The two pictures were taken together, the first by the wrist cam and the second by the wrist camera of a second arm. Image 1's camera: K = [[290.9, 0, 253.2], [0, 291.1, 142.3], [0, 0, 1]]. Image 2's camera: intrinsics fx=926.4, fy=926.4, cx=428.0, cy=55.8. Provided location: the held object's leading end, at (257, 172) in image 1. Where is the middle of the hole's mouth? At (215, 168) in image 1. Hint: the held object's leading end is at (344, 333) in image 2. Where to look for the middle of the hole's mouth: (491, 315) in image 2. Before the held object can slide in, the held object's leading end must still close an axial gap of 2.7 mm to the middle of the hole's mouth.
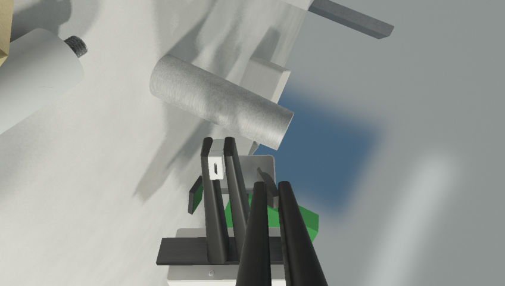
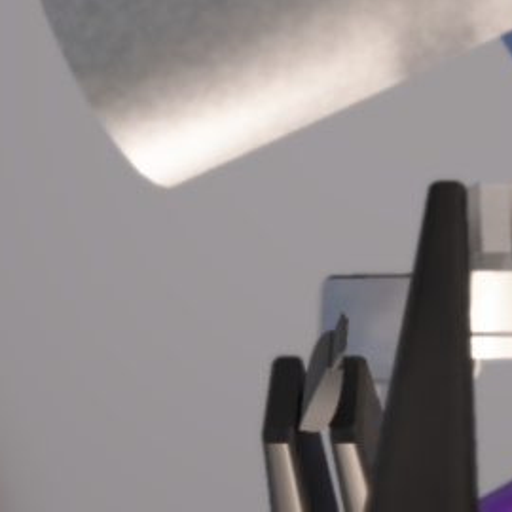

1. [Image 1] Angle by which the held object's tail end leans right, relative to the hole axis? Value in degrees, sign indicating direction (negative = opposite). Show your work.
Tip at (257, 172)
20 mm back along its center line: (271, 194)
If it were straight, that would be at (258, 195)
The difference has a component of 13.3 px right
At about 2.15 px/mm, that's 13.3 / 2.15 = 6.2 mm
Its tail end leans asin(6.2 / 20) = 18° that way, so its tip points left
Answer: 18
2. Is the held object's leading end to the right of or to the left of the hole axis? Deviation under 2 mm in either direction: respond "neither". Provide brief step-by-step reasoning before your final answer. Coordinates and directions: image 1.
Tip at (257, 172), hole at (215, 168)
Gap along the axis ≈ 2.7 mm
Pushed straight in, it lands at (257, 170)
Its miss has a component of 42.2 px right
Scale that way ≈ 1.88 px/mm
Offset = 42.2 / 1.88 = 22.4 mm
Answer: Right
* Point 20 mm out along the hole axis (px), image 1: (210, 189)
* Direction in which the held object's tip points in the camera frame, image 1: [-0.30, -0.42, 0.86]
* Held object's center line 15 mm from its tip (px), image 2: (323, 381)
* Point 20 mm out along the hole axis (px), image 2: (488, 380)
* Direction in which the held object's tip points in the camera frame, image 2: [0.29, -0.71, -0.64]
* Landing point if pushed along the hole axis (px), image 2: (342, 324)
